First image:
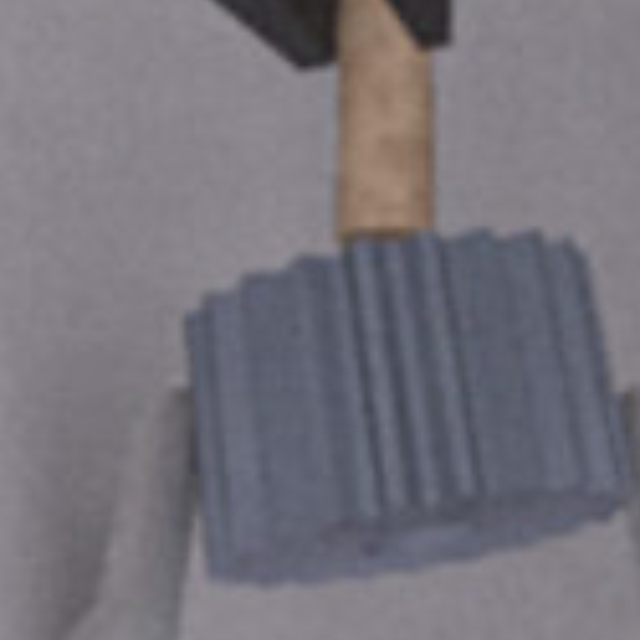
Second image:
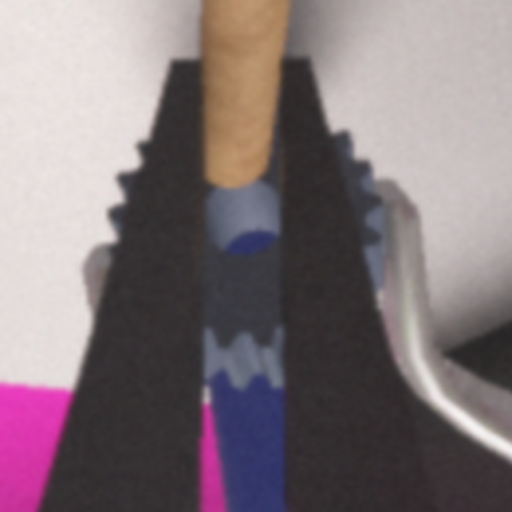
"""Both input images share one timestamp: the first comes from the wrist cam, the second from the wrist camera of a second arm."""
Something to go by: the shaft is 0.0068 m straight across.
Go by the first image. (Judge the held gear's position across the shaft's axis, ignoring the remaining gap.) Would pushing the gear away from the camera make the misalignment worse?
No

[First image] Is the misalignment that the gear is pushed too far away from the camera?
No

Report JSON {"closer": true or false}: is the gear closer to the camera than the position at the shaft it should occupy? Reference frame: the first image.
{"closer": true}

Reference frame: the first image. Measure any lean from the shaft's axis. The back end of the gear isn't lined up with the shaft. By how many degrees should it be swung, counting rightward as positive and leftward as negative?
-9°

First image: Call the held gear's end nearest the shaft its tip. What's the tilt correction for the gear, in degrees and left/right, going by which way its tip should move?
9° right
